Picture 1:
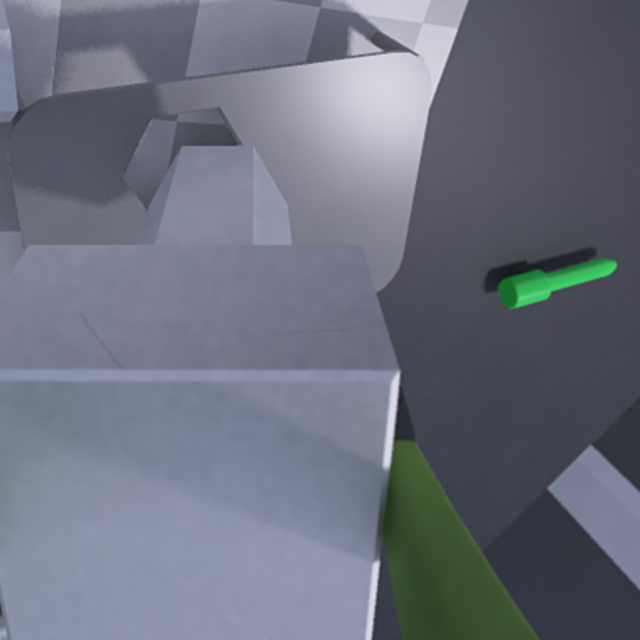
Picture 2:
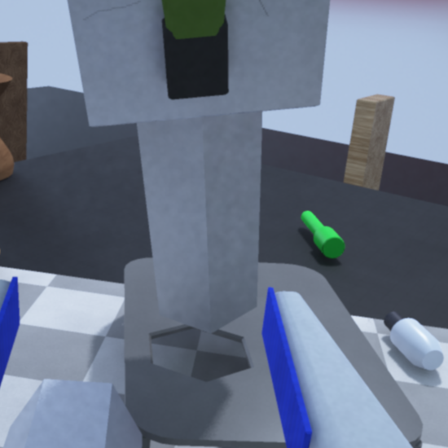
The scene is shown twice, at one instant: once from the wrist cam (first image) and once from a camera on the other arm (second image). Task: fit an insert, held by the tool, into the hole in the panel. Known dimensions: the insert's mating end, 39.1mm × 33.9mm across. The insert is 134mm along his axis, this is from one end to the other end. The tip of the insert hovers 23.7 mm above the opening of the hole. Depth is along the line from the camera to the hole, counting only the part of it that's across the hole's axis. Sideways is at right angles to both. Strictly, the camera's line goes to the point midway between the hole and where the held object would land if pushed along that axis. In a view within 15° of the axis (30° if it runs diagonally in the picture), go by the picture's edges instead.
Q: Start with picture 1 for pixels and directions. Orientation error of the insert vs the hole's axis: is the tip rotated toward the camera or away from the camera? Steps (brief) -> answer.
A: Tip at (218, 204)
50 mm back along its center line: (210, 280)
If it were straight, that would be at (294, 302)
The difference has a component of 55.2 px toward the camera
At about 3.16 px/mm, that's 55.2 / 3.16 = 17.5 mm
Its tail end leans asin(17.5 / 50) = 20° that way, so its tip points away from the camera
So: away

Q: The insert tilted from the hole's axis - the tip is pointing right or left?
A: right

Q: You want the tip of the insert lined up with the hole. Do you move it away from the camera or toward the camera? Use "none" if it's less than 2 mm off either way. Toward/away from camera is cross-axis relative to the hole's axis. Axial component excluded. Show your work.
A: Picture 1: tip at (218, 204), hole at (187, 168)
Picture 2: tip at (205, 289), hole at (199, 349)
Let g be the gap along the axis, d the offset away from picture 1's camera, and s the offset to the right in picture 1
s ≈ 0.8 mm
In picture 1 it looks 13.3 mm out along the axis: 0.54 g + 0.84 d = 13.3
In picture 2 it looks 21.1 mm out along the axis: 0.87 g + 0.33 d + 0.37 s = 21.1
Solving: g = 23.7 mm, d = 0.6 mm
So: none
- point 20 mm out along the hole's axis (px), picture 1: (210, 198)
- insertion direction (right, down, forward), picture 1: [-0.38, -0.58, 0.72]
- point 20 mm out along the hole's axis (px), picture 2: (204, 300)
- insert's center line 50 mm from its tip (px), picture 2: (200, 183)
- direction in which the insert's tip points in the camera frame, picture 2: [0.08, 0.75, 0.66]
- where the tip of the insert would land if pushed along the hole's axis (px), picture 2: (199, 348)
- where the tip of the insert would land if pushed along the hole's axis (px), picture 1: (190, 168)

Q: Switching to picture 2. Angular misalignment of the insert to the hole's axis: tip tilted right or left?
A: right

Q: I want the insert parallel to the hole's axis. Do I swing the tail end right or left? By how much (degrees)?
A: right, 6 degrees
